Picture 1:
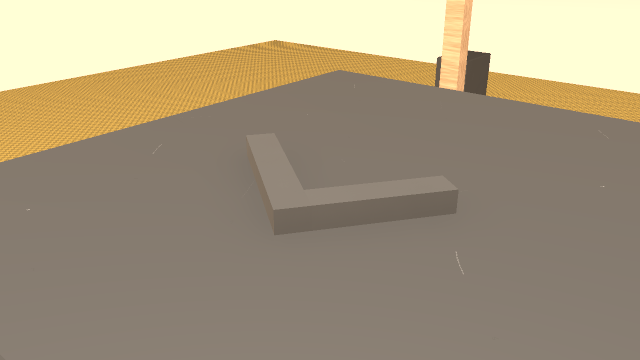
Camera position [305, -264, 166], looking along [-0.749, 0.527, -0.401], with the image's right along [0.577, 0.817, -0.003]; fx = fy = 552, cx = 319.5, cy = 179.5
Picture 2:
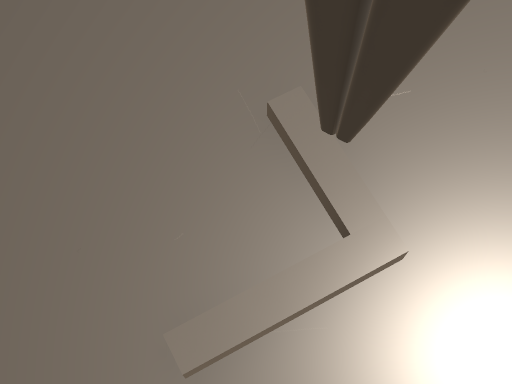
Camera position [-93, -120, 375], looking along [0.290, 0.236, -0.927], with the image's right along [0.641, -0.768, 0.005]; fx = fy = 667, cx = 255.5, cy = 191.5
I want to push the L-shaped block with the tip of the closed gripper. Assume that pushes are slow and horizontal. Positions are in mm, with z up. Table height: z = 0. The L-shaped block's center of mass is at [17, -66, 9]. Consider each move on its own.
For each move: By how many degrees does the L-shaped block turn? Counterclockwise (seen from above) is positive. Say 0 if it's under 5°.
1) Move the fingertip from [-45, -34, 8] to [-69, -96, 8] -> 28
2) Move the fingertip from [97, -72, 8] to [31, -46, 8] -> 17
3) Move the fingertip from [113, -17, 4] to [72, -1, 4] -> 14
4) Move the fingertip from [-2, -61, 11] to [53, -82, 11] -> 0
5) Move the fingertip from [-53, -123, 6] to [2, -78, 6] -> 0
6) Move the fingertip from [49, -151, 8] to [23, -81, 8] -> 16
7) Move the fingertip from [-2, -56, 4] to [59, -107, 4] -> 0
